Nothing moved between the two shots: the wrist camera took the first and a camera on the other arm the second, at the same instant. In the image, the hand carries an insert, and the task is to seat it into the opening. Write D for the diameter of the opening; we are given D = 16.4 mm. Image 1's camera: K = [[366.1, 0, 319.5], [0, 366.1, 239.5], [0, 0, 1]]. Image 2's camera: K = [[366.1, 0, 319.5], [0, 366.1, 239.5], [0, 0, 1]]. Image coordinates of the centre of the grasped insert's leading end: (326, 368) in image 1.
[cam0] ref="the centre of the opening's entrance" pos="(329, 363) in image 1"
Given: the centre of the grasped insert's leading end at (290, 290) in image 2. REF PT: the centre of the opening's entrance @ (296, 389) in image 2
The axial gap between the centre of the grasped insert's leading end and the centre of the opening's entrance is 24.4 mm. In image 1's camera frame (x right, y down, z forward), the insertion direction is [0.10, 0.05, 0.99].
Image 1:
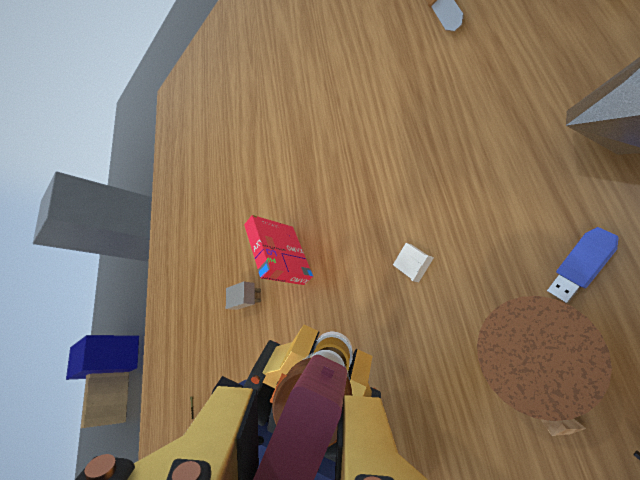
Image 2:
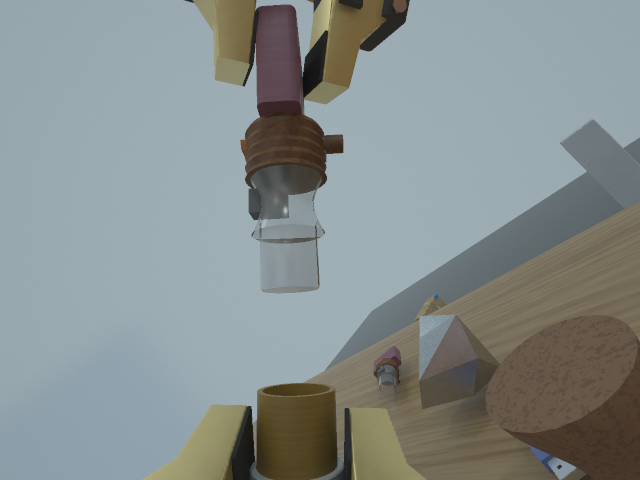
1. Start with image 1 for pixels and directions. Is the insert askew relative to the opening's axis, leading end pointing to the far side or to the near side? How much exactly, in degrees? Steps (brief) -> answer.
Leading end at (326, 368)
50 mm back along its center line: (308, 414)
If it were straight, that would be at (312, 420)
The difference has a component of 5.1 px to the near side
At about 3.55 px/mm, that's 5.1 / 3.55 = 1.4 mm
Its back end leans asin(1.4 / 50) = 2° that way, so its leading end points to the far side
Final answer: 2 degrees to the far side

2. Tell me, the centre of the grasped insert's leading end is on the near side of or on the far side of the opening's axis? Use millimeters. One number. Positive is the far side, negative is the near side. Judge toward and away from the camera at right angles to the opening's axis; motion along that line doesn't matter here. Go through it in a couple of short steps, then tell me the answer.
Image 1: leading end at (326, 368), opening at (329, 363)
Image 2: leading end at (290, 290), opening at (296, 389)
Let g be the gap along the axis, d the offset away from image 1's camera, and s the offset to the right in image 1
s ≈ -1.0 mm
In image 1 it looks 2.2 mm out along the axis: 0.28 g + 0.96 d + 0.01 s = 2.2
In image 2 it looks 24.8 mm out along the axis: 0.99 g - 0.16 d + 0.01 s = 24.8
Solving: g = 24.3 mm, d = -4.8 mm
Final answer: -4.8

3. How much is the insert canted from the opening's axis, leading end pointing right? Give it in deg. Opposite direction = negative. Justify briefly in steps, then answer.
Leading end at (326, 368)
50 mm back along its center line: (308, 414)
If it were straight, that would be at (312, 420)
The difference has a component of 4.8 px left
At about 3.53 px/mm, that's 4.8 / 3.53 = 1.4 mm
Its back end leans asin(1.4 / 50) = 2° that way, so its leading end points right
Final answer: 2
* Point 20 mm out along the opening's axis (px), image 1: (326, 377)
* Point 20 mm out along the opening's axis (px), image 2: (295, 305)
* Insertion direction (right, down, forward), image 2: [0.03, 0.98, -0.22]
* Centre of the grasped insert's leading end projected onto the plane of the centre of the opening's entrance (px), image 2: (291, 386)
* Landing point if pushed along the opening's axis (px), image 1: (330, 353)

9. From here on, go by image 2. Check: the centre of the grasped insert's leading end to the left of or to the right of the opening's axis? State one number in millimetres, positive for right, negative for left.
-1.3

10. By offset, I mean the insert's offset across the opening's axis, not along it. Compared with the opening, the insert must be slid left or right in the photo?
Right

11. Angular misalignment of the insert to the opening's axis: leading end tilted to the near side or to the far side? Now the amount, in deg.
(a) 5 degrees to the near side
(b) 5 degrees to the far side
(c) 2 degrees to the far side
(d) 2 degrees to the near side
d

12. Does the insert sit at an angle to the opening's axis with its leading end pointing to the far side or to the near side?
Near side
